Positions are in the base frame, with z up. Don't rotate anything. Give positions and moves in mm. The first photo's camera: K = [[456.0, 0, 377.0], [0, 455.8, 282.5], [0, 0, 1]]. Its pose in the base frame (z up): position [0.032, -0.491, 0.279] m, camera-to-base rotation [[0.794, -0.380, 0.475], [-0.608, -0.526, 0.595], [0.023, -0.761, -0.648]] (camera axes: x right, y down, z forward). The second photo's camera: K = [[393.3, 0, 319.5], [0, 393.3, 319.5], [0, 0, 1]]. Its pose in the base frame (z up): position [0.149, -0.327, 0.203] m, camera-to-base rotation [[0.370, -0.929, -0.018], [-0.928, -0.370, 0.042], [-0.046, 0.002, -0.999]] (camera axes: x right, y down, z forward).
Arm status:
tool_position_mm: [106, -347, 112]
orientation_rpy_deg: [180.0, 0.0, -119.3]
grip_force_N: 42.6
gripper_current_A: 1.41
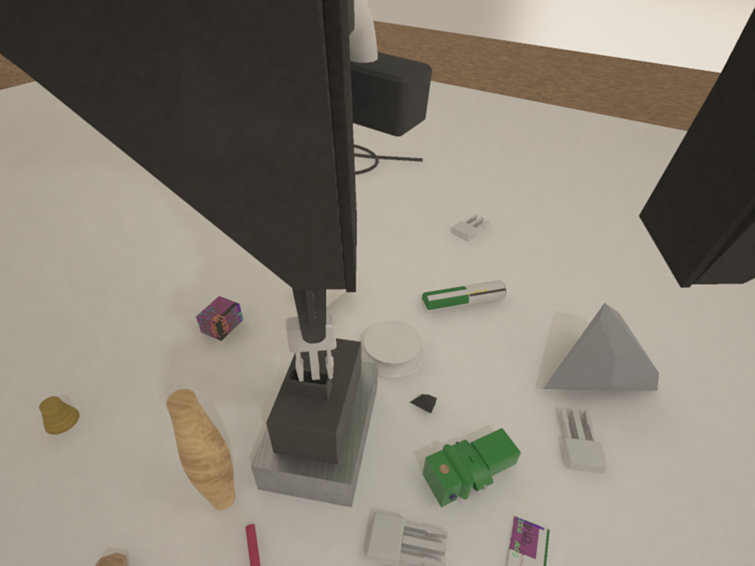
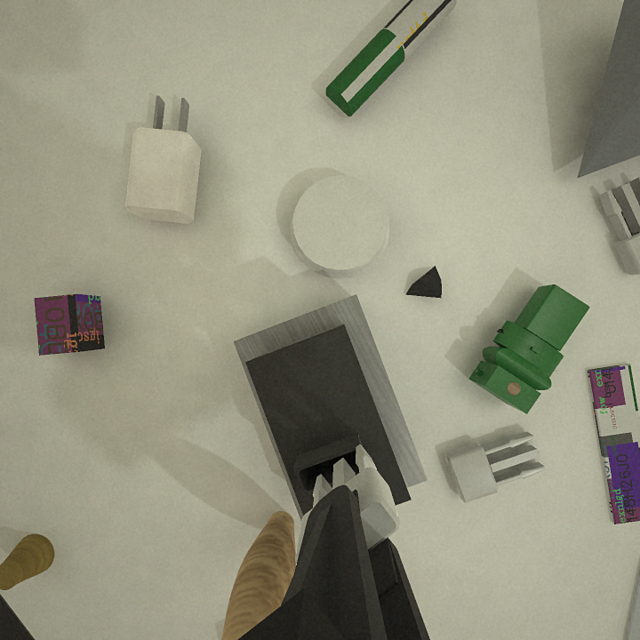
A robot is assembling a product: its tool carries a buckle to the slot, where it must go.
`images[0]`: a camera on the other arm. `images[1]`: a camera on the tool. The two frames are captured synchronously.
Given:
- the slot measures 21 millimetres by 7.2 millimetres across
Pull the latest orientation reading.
[180.0, 0.0, -119.3]
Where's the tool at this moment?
[106, -347, 112]
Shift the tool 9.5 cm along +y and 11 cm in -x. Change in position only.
[-110, 95, 0]
